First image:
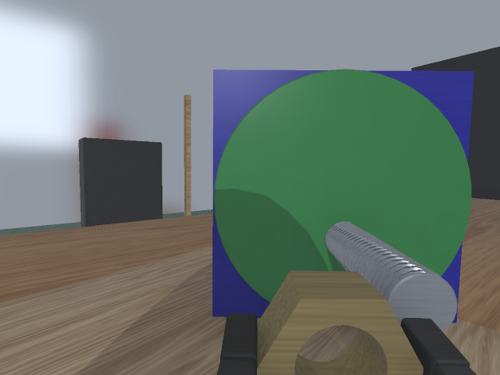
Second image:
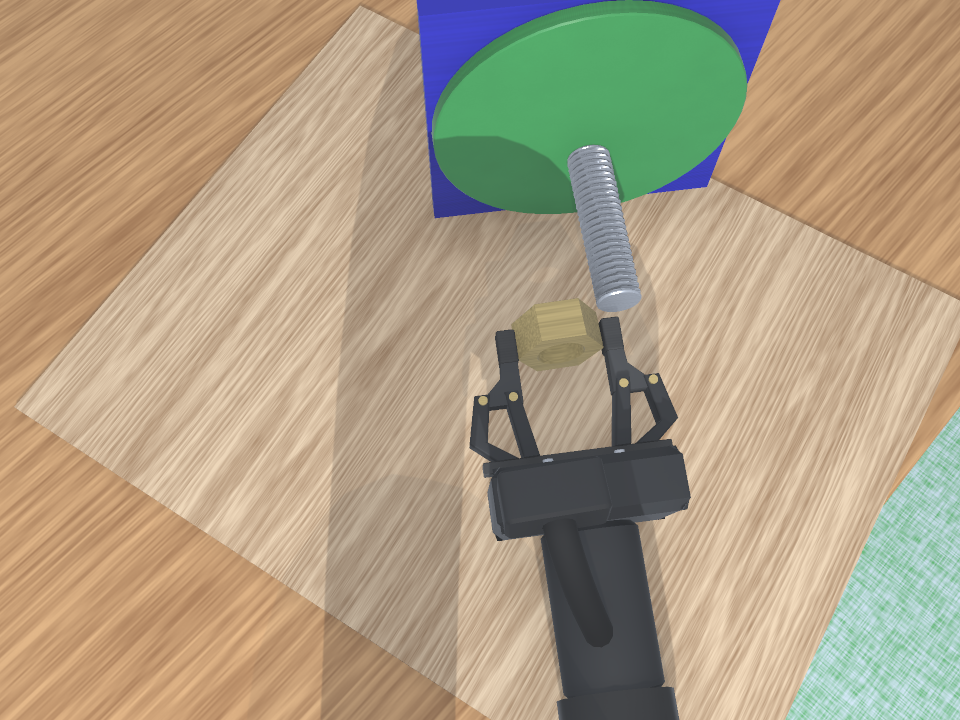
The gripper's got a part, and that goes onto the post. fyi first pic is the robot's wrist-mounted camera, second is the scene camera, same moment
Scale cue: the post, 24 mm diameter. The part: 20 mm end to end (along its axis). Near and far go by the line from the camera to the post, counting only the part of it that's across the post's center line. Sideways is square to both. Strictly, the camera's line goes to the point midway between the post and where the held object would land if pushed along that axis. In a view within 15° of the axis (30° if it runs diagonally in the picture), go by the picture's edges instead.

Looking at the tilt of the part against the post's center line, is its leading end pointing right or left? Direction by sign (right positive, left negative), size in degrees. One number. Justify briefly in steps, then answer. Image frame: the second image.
Leading end at (553, 317)
20 mm back along its center line: (561, 352)
If it were straight, that would be at (560, 353)
The difference has a component of 1.0 px right
At about 1.98 px/mm, that's 1.0 / 1.98 = 0.5 mm
Its back end leans asin(0.5 / 20) = 1° that way, so its leading end points left
Final answer: -1
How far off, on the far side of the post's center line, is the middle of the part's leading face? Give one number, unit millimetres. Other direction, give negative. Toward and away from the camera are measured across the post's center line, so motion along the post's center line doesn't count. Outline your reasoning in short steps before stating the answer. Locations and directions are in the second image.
The second image: leading end at (553, 317), post at (619, 302)
The first image: leading end at (321, 326), post at (423, 307)
Let g be the gap along the axis, d the offset away from the second image's camera, and s the offset to the right in the second image
s ≈ -34.3 mm
In the second image it looks 0.4 mm out along the axis: 0.91 g + 0.42 d + 0.02 s = 0.4
In the first image it looks 26.9 mm across the axis (down is positive): 0.64 d - 0.77 s = 26.9
Solving: g = 0.8 mm, d = 0.8 mm
Final answer: 0.8
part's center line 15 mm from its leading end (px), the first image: (334, 356)
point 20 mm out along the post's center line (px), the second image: (627, 337)
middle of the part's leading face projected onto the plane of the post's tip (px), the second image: (553, 316)
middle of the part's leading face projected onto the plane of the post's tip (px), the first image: (321, 325)
